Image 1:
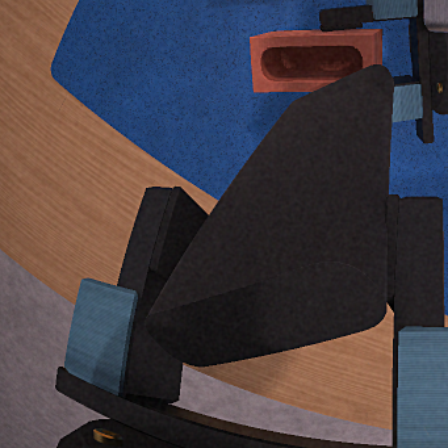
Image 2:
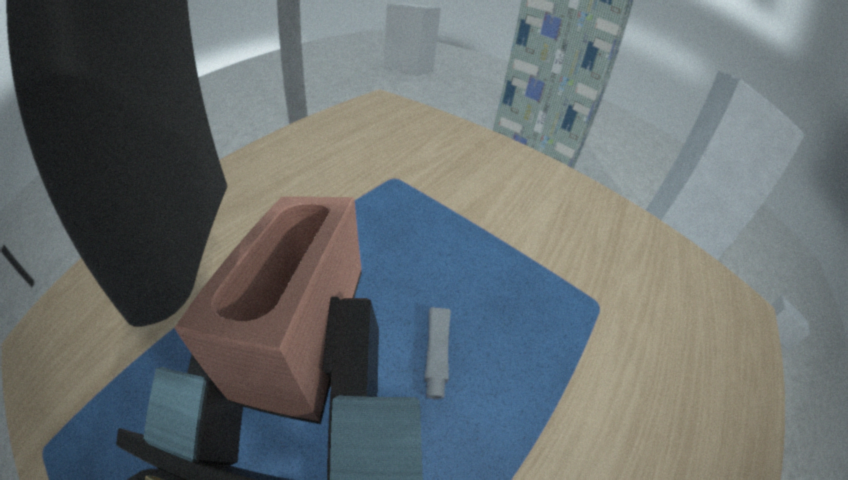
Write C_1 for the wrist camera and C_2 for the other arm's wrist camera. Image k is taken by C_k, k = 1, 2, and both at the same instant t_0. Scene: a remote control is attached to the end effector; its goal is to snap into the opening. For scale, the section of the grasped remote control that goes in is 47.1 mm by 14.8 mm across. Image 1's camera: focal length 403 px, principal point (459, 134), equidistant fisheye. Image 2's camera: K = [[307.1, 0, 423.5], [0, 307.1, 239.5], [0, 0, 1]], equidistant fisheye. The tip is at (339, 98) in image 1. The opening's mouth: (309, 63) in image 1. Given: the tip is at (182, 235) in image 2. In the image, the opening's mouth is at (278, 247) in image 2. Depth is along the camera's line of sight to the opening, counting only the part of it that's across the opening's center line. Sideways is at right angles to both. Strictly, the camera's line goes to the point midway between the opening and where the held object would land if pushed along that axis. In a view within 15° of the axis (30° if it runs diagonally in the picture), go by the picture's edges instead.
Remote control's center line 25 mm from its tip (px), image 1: (329, 119)
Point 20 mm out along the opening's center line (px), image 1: (294, 72)
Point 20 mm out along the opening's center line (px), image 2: (260, 169)
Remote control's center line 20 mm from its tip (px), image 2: (144, 142)
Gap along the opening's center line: 13 mm
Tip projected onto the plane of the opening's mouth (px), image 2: (204, 286)
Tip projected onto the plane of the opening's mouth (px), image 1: (346, 91)
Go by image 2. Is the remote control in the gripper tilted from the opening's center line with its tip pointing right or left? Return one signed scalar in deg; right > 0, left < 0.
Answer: 5.3
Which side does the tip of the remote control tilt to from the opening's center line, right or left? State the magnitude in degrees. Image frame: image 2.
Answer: 5.3 degrees right
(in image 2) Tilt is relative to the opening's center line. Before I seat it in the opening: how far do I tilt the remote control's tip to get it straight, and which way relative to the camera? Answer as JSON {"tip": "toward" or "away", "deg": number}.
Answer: {"tip": "toward", "deg": 1.5}
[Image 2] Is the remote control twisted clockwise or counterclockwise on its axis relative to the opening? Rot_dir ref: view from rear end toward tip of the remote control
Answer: Counterclockwise
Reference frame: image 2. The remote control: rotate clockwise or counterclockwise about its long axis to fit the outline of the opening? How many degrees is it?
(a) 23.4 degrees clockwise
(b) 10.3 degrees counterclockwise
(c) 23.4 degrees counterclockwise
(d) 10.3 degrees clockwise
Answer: a
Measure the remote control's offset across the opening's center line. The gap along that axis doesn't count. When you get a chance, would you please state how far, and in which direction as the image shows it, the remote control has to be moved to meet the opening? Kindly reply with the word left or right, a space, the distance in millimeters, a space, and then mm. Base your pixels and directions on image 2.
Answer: right 20 mm
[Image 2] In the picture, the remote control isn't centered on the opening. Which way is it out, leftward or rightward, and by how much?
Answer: Leftward, 20 mm
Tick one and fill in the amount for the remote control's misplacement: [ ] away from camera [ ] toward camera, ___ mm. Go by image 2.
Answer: Toward camera, 4 mm
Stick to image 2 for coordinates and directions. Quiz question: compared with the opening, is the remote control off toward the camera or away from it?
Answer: Toward it
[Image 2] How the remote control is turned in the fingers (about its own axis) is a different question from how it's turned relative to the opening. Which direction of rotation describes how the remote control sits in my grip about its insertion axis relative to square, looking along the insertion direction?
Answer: Counterclockwise
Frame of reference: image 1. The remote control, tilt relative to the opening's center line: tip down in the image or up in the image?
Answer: Up
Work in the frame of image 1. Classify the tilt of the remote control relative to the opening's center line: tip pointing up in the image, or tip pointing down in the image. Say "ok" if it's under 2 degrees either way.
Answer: Up
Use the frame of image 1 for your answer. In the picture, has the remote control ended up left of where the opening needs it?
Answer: No
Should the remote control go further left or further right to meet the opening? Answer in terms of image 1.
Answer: left
